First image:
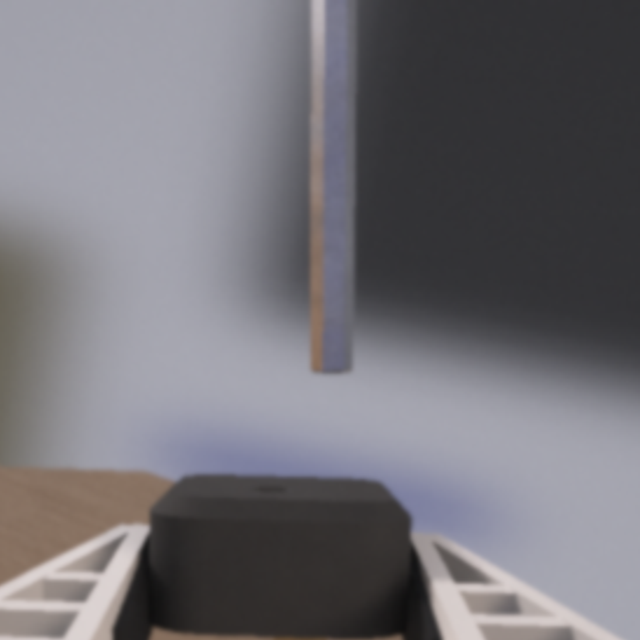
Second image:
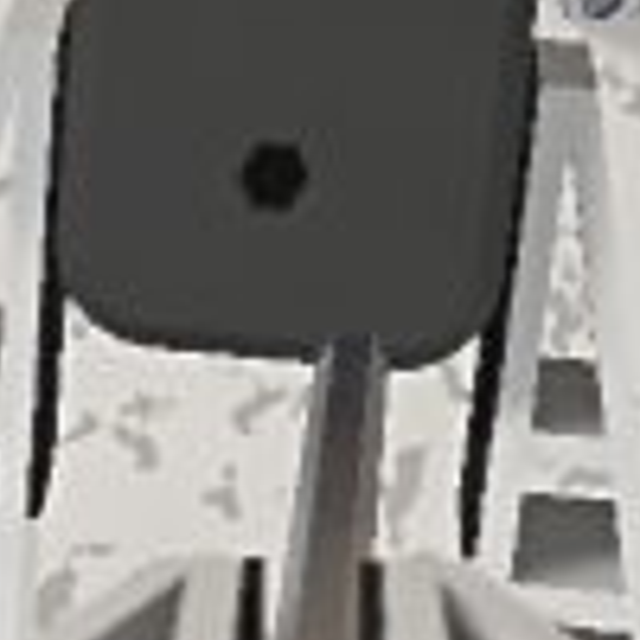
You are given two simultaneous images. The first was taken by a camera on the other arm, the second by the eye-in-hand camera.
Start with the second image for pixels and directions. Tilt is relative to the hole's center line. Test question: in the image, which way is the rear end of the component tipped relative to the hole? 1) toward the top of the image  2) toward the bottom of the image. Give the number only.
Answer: 2

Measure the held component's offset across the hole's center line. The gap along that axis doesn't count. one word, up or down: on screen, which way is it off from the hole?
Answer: down

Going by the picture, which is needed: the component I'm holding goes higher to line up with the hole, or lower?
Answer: higher

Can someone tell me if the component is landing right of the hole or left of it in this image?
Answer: It's landing right of it.

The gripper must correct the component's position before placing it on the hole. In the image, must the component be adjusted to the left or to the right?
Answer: To the left

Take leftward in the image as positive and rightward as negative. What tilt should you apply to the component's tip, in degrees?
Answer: 2°

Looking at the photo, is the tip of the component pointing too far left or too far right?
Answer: It's pointing too far right.
